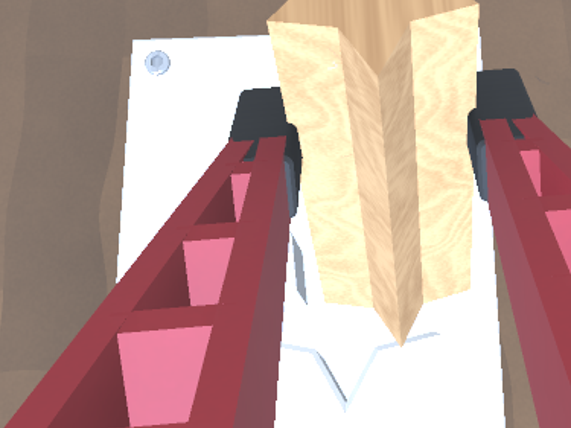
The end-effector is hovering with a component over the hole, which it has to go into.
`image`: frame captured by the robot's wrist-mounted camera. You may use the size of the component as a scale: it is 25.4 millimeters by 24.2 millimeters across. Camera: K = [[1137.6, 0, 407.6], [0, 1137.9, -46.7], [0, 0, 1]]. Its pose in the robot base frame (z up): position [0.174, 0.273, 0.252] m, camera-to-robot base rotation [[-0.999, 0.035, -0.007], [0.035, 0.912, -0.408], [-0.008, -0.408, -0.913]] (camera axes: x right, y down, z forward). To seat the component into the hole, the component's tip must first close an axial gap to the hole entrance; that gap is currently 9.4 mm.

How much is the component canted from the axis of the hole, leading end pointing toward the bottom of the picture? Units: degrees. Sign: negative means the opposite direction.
16.1
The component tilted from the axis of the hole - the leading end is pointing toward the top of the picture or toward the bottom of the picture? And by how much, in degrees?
Down, 16.1°
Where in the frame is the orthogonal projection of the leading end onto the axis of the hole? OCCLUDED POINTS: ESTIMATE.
(341, 297)
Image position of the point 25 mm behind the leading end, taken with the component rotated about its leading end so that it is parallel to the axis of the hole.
(393, 249)
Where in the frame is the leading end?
(396, 273)
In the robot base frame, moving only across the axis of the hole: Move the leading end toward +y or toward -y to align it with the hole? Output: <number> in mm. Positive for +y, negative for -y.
4
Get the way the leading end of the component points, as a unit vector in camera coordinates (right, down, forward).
[0.03, 0.65, 0.76]
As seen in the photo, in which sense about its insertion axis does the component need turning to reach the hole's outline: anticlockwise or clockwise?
clockwise
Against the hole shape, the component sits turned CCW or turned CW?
CCW
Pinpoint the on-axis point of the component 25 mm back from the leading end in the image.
(390, 206)
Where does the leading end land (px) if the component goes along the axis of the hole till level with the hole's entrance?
(396, 281)
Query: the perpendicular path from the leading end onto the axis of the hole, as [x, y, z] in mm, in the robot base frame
[9.7, 3.7, 0.0]
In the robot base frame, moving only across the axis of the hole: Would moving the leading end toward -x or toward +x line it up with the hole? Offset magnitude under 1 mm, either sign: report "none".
+x
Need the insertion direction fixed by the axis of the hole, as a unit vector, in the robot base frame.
[0.00, 0.00, -1.00]
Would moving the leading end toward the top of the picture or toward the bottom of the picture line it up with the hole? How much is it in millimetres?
Down, 4 mm
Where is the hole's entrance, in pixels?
(344, 304)
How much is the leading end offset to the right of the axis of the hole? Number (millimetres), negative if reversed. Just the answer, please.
10
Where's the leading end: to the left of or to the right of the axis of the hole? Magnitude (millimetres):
Right, 10 mm
